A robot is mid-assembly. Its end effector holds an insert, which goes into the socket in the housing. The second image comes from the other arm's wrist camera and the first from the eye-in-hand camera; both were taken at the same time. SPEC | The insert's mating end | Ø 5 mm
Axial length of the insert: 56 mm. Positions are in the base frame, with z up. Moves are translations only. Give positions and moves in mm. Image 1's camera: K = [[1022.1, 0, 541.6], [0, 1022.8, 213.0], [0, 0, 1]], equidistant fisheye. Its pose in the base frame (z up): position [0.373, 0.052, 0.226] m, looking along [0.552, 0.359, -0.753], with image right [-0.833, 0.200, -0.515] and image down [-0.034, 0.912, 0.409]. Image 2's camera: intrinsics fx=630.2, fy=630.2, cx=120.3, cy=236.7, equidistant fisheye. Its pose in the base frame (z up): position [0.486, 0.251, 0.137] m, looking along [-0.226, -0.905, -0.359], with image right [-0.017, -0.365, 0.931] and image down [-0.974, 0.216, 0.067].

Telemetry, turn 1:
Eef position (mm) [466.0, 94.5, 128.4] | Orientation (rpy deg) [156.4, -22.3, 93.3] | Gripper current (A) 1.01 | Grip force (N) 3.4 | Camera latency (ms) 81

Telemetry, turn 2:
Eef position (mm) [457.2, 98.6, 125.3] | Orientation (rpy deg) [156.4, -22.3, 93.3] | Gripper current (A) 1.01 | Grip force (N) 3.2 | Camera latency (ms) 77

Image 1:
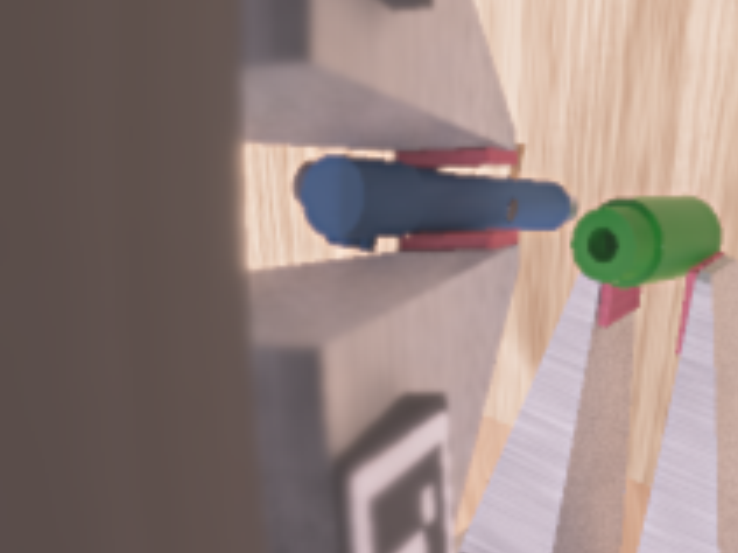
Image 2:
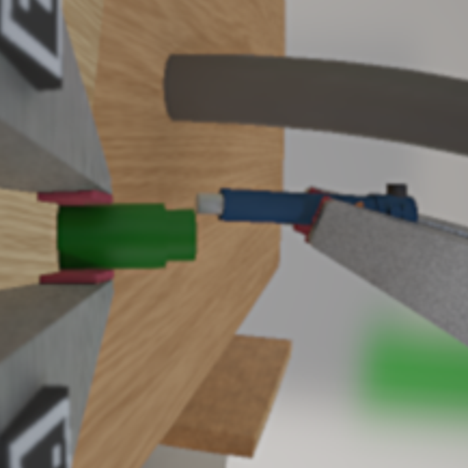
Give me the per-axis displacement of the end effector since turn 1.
[-8.8, 4.1, -3.1]
